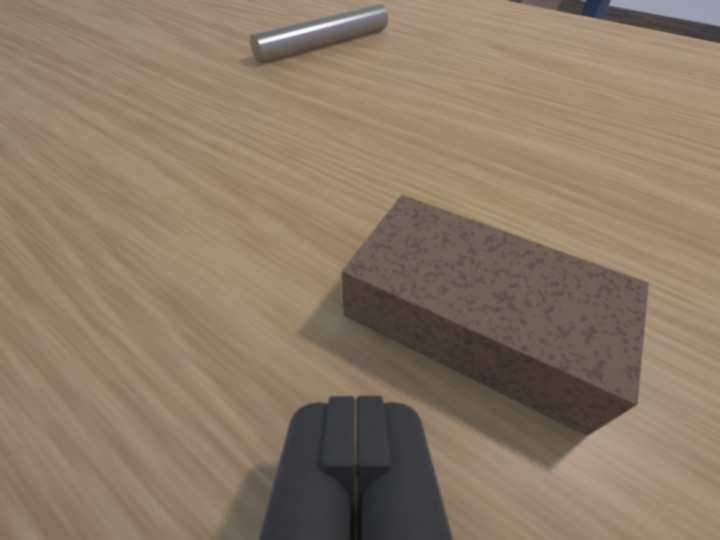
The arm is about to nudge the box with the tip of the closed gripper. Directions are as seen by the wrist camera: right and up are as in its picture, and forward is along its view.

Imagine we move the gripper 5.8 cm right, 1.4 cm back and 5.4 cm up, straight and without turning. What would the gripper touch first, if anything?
Nothing
